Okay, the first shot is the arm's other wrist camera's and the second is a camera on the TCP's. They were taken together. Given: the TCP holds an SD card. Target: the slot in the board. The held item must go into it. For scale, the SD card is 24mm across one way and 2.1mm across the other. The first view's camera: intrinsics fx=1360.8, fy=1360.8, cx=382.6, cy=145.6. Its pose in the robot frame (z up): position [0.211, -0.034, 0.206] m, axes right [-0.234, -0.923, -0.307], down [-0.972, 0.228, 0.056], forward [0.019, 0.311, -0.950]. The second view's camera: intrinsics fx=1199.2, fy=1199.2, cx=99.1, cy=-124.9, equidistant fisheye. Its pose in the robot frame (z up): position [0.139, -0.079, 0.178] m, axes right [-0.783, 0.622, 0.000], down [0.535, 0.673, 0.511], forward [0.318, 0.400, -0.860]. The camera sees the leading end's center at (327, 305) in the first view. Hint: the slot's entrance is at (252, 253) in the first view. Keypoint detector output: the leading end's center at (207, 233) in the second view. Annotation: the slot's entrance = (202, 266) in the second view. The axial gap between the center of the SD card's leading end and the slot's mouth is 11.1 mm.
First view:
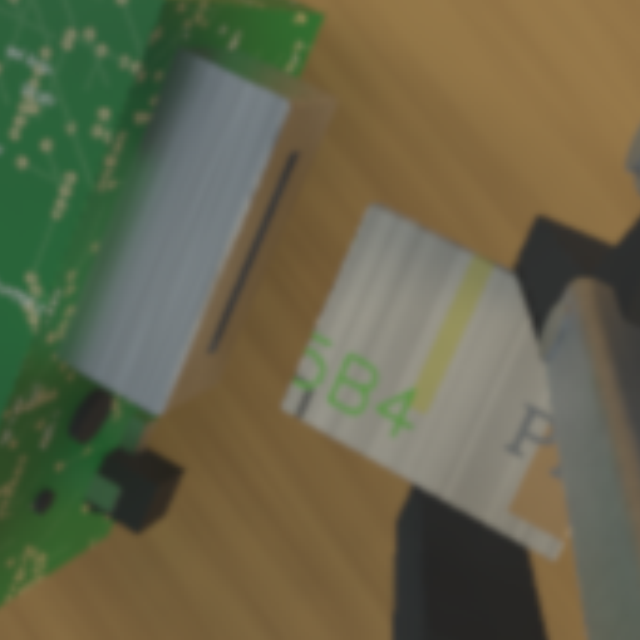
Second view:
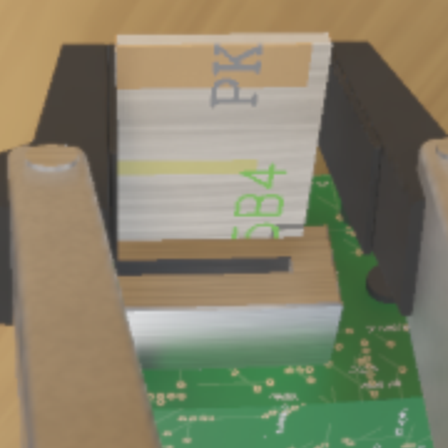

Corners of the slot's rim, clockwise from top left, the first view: (290, 152), (300, 150), (216, 350), (204, 356)
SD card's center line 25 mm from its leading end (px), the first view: (543, 420)
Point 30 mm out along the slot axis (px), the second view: (215, 103)
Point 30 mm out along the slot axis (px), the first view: (496, 383)
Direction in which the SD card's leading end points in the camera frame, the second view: [0.00, 0.86, 0.51]
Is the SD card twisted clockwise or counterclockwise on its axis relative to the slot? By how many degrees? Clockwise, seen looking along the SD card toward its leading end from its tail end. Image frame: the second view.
0 deg
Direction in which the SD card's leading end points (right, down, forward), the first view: [-0.87, -0.43, 0.26]
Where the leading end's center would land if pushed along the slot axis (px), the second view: (202, 288)
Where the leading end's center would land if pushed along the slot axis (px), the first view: (238, 257)
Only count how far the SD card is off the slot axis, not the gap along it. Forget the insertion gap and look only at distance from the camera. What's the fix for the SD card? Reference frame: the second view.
Move it away from the camera.
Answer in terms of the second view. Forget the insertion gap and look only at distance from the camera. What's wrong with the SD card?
Too close to the camera.
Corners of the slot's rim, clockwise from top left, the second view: (110, 259), (291, 256), (293, 272), (110, 275)
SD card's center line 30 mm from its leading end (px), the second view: (223, 53)
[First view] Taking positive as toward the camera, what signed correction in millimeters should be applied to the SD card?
-3.8 mm
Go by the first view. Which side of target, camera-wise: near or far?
Near.
